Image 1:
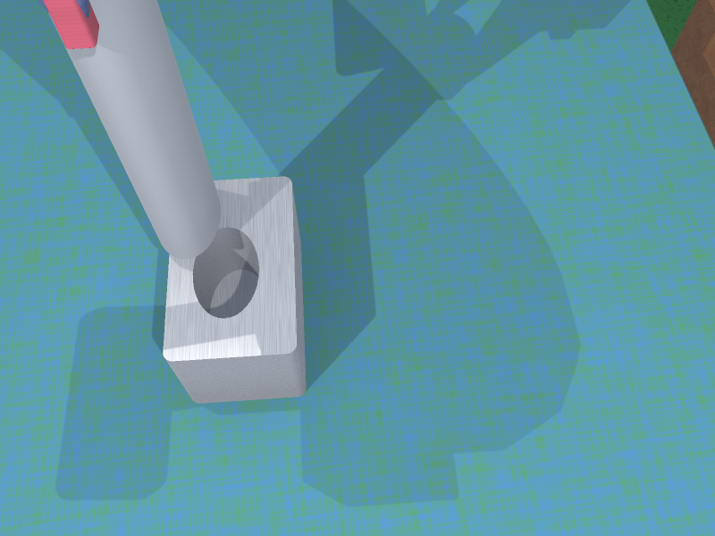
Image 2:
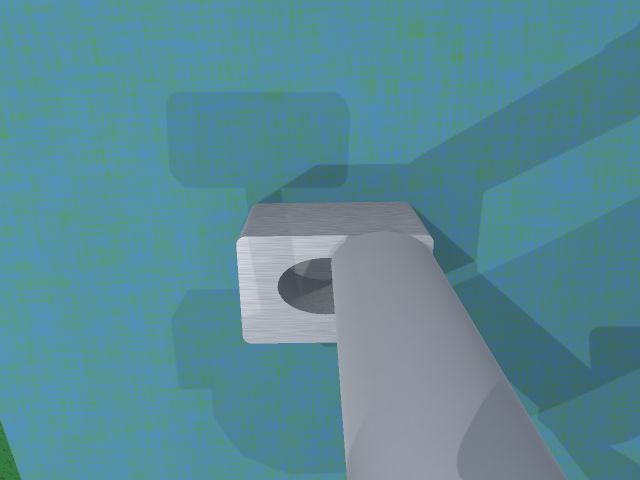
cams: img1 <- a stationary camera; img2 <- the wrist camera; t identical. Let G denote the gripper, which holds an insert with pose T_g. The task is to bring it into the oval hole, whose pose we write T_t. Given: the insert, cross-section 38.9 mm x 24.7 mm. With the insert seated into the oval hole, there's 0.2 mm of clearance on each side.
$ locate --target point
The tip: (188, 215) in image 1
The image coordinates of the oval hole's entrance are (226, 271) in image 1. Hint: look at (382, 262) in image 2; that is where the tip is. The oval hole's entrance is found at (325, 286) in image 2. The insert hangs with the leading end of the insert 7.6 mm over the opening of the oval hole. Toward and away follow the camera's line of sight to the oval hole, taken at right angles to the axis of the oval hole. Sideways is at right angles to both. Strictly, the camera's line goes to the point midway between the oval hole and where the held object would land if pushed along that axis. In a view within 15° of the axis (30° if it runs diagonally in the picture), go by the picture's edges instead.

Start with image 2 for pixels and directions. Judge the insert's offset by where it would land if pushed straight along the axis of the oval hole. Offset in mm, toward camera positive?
9.7 mm
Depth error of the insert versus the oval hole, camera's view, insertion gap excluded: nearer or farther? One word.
nearer
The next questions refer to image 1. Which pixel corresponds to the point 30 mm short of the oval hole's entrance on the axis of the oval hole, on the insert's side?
(211, 230)
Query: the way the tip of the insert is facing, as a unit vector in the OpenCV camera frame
[0.01, 0.48, 0.88]
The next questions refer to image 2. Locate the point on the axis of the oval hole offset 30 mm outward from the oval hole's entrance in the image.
(327, 323)
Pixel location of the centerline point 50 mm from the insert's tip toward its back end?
(403, 327)
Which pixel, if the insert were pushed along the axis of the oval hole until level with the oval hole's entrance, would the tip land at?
(379, 254)
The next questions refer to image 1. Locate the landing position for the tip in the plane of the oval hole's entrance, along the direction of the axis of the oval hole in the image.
(192, 225)
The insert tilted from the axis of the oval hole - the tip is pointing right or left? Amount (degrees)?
0°
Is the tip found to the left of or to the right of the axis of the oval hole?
Left
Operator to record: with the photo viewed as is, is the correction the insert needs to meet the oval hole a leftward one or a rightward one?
Rightward
